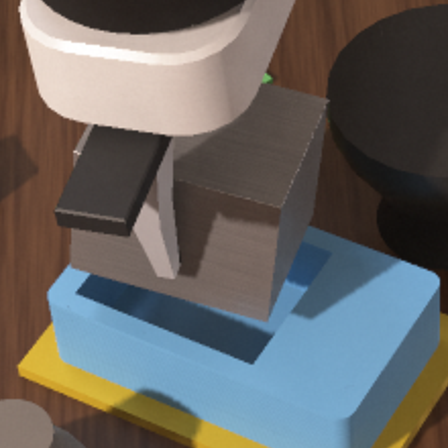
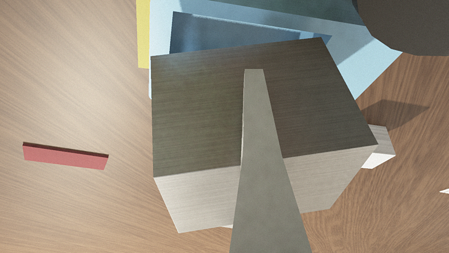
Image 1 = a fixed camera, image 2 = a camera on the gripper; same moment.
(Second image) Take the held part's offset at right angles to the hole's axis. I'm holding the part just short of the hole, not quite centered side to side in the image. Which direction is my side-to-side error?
Leftward.
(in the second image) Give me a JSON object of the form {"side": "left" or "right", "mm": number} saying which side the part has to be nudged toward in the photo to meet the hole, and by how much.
{"side": "right", "mm": 2.1}
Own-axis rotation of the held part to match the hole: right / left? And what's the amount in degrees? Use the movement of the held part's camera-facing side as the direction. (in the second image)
13° right
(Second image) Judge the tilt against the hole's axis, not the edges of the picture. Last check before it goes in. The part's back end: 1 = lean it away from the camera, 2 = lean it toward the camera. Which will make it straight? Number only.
1
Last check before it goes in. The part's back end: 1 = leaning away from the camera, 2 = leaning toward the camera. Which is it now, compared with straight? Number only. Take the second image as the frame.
2
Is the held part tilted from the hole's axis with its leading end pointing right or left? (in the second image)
Left
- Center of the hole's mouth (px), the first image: (204, 273)
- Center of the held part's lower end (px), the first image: (193, 240)
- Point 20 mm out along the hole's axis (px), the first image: (198, 221)
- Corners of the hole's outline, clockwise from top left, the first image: (159, 186), (333, 252), (252, 365), (74, 293)
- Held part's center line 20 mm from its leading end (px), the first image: (198, 184)
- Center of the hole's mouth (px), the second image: (239, 68)
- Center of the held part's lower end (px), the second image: (236, 92)
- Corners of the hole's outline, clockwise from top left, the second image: (172, 10), (332, 35), (284, 106), (165, 94)
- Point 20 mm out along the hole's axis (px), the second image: (243, 112)
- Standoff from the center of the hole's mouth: 11.5 mm
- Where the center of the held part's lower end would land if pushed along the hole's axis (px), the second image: (234, 67)
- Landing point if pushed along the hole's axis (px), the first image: (197, 270)
